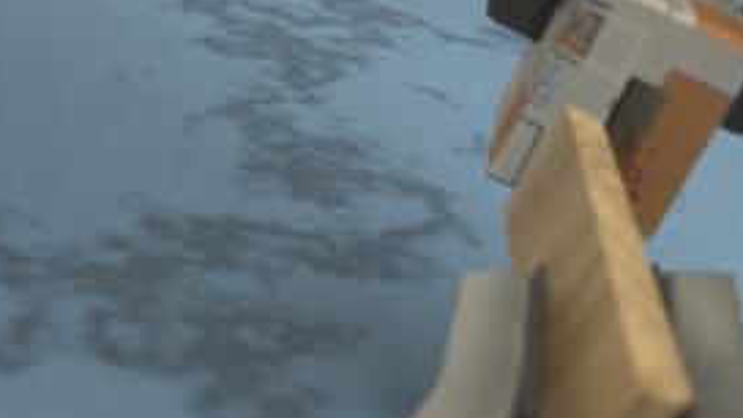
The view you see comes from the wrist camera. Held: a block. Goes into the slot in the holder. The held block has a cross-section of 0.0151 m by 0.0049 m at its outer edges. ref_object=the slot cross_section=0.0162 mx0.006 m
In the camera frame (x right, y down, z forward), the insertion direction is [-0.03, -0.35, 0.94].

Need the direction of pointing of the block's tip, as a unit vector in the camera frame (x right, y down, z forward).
[-0.11, -0.32, 0.94]
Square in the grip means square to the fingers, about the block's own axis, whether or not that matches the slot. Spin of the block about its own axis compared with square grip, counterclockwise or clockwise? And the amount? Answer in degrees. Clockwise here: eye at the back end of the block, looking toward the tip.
clockwise, 32°
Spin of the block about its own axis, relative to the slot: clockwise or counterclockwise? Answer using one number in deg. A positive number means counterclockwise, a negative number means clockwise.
-5
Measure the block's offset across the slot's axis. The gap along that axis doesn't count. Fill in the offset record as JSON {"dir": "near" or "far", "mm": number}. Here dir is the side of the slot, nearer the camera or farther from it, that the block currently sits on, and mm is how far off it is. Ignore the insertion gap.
{"dir": "near", "mm": 2.2}
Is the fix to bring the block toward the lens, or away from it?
Away from the lens, 2.2 mm.
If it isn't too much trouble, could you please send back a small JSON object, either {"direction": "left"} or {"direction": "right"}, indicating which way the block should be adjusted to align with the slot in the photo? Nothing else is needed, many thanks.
{"direction": "right"}
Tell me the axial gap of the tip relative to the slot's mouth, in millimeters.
12.3 mm
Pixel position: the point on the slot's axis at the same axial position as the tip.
(628, 174)
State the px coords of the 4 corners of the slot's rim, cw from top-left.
(631, 74), (671, 93), (615, 192), (575, 175)
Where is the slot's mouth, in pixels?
(622, 135)
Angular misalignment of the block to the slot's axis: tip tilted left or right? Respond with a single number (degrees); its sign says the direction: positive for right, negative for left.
-5
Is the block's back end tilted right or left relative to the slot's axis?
right
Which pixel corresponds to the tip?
(552, 162)
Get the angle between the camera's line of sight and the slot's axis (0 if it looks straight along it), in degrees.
24°
